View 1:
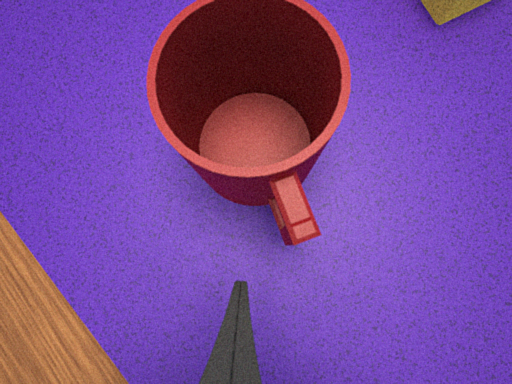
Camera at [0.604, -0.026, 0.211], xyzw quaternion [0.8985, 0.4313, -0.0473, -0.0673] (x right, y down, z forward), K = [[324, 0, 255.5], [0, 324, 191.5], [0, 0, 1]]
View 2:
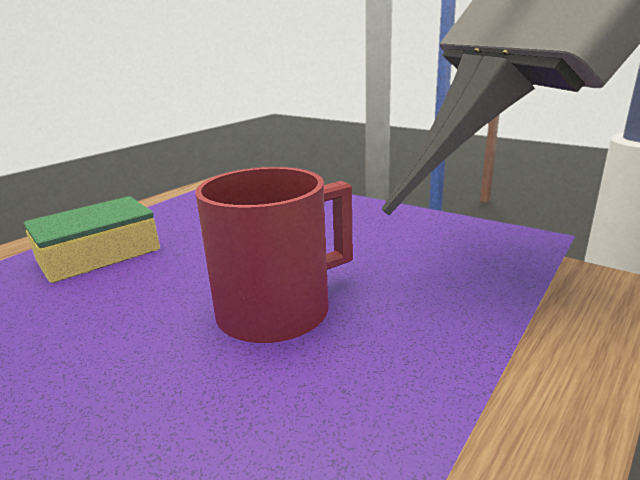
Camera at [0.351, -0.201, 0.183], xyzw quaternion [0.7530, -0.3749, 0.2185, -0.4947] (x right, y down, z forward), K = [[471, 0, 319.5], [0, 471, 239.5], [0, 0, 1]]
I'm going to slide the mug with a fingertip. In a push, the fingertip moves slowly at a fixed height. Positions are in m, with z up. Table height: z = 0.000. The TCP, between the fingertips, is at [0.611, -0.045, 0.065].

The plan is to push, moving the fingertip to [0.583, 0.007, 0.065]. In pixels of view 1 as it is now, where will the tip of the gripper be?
[292, 164]

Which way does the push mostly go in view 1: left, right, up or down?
up

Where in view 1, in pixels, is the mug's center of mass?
[256, 135]

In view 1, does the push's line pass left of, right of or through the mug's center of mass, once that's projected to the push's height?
Right of it

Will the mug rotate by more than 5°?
Yes.

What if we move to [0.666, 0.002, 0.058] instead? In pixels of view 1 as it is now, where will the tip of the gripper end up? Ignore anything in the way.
[401, 316]

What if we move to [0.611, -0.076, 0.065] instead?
[183, 331]

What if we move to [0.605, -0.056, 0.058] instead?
[216, 289]
